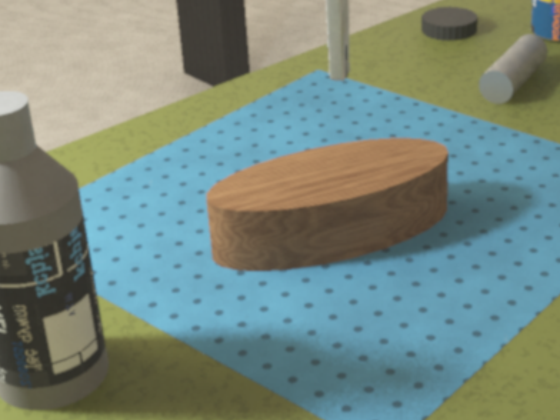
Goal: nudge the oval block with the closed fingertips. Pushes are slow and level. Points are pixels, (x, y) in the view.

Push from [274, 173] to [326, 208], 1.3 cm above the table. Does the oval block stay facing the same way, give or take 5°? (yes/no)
yes

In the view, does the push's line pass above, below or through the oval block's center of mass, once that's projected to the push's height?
Through it
